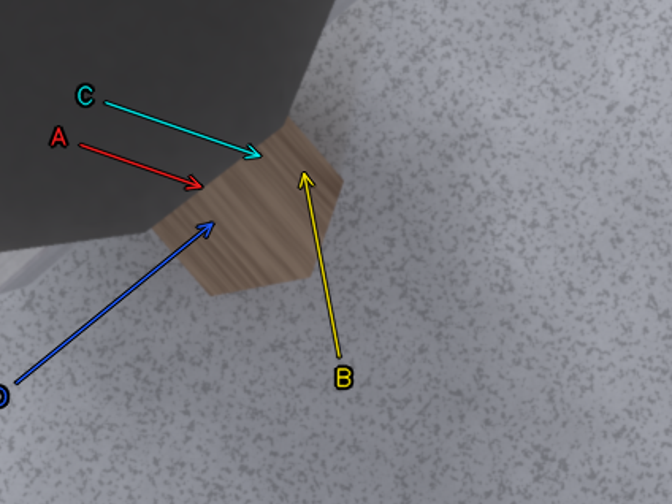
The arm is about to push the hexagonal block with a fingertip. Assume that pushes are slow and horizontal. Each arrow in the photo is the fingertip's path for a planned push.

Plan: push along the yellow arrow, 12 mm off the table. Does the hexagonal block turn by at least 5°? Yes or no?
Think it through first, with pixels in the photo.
The push goes from [339, 356] to [304, 173].
In the photo, it goes mostly up.
The center of mass is at [244, 200].
The push's line passes right of the center of mass.
Pushing up, right of the center of mass, turns it counterclockwise.
Answer: Yes
